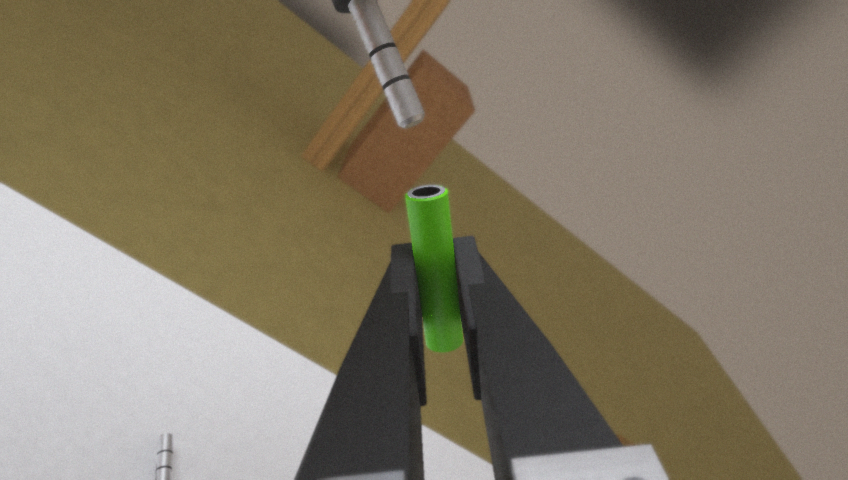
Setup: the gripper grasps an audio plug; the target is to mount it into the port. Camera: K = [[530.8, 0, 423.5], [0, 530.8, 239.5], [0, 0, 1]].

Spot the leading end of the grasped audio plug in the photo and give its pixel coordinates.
(413, 124)

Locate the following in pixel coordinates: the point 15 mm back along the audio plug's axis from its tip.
(386, 60)

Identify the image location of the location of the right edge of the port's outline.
(440, 189)

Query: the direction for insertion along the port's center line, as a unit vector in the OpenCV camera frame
[0.12, 0.90, 0.41]

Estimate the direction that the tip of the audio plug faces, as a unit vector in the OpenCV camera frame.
[0.39, 0.92, 0.00]

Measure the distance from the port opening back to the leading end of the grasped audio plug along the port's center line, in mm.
16.2

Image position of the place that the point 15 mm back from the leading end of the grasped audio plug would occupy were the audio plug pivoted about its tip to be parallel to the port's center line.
(404, 51)

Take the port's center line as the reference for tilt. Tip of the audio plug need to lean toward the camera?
No

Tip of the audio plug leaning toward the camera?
Yes

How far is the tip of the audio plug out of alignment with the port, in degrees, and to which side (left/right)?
16 degrees, right

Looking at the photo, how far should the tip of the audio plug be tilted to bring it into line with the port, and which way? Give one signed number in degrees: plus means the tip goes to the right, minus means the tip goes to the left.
-16°

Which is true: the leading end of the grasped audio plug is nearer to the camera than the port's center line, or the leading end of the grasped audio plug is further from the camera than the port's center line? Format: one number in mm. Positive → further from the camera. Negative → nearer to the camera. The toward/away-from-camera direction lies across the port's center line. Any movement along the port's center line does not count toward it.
-0.8

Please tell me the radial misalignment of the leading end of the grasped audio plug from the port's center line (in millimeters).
1.3
